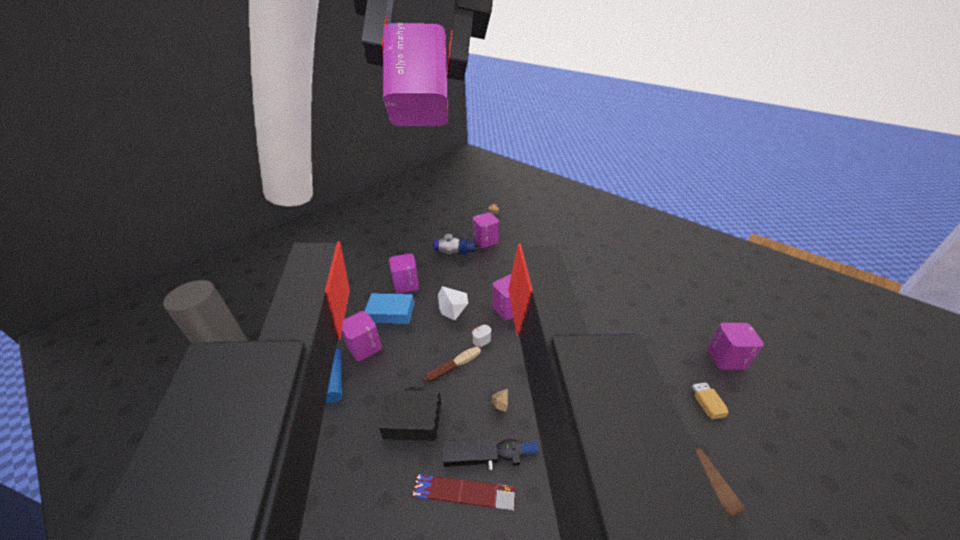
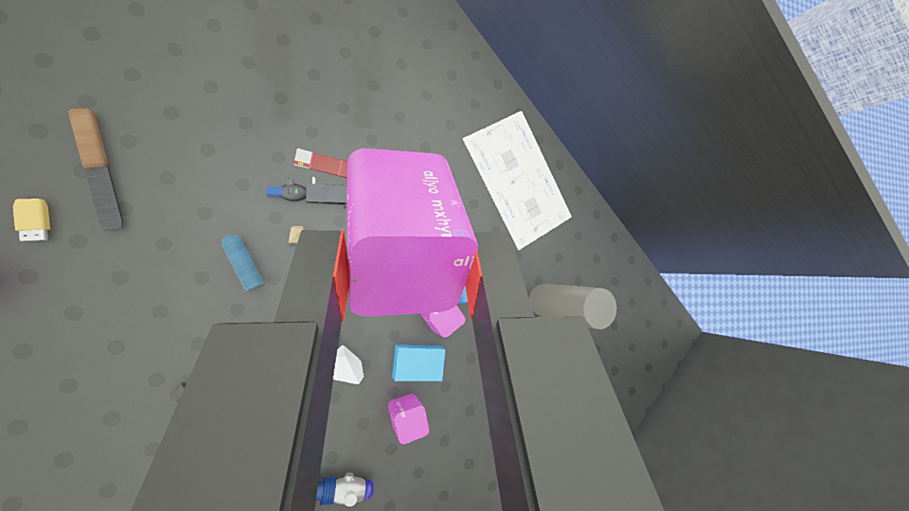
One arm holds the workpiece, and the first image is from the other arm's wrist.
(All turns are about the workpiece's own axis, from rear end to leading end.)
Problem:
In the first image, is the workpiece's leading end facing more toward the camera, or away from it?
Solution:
toward

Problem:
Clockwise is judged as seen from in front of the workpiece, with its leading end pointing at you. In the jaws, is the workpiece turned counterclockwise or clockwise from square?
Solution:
counterclockwise

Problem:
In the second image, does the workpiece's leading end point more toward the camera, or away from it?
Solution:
away
